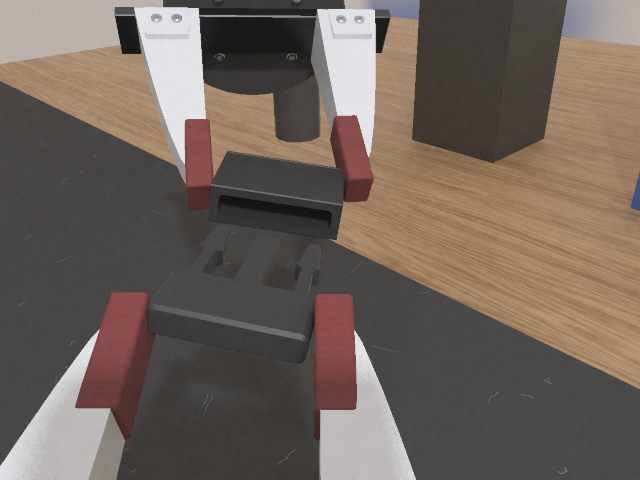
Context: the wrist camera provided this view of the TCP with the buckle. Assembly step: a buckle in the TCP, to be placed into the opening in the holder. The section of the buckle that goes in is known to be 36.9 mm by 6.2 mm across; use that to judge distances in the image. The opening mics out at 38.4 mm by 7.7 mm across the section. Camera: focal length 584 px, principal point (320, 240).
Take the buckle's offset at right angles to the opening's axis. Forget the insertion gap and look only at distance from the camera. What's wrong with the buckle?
Too far from the camera.

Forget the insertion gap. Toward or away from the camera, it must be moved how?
Toward the camera

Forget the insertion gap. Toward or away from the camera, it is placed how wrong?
Too far away from the camera

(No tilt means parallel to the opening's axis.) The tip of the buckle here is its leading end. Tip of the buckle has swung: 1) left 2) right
2

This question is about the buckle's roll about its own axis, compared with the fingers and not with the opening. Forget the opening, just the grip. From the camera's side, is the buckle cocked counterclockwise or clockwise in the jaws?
clockwise
